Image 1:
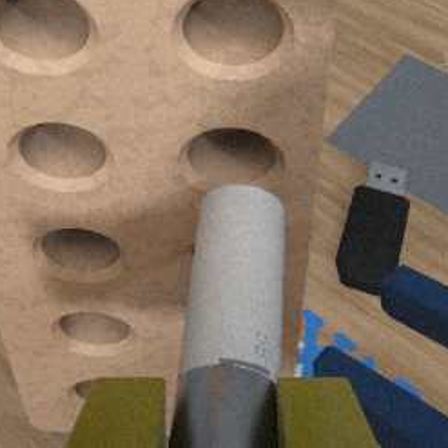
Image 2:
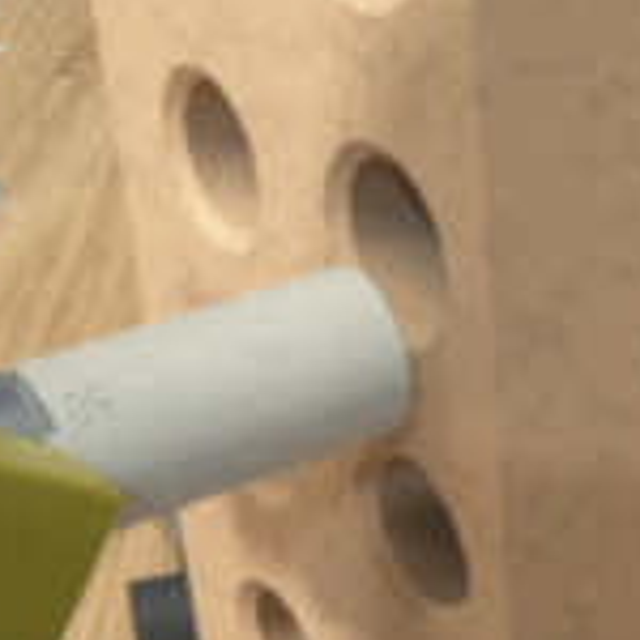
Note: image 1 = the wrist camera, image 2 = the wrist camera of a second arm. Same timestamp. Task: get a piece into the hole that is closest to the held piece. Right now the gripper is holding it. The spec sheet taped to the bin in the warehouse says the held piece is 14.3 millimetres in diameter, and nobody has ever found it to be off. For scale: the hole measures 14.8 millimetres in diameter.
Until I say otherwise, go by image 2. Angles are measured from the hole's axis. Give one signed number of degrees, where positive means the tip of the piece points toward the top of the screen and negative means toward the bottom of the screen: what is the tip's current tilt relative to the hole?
-2
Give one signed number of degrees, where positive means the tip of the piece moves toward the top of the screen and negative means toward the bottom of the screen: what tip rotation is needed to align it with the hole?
2
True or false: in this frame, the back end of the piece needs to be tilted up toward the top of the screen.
False
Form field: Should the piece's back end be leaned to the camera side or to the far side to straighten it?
The back end should be leaned 2° to the camera side.
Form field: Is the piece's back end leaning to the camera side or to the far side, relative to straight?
The back end leans 2° to the far side.
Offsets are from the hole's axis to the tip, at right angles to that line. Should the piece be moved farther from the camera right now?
No
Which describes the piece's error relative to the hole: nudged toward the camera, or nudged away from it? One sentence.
It's nudged away from the camera.
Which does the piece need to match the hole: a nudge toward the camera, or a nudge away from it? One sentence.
It needs a nudge toward the camera.
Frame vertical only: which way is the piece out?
Toward the bottom
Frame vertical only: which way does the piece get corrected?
Toward the top
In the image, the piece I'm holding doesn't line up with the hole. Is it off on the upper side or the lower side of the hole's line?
lower
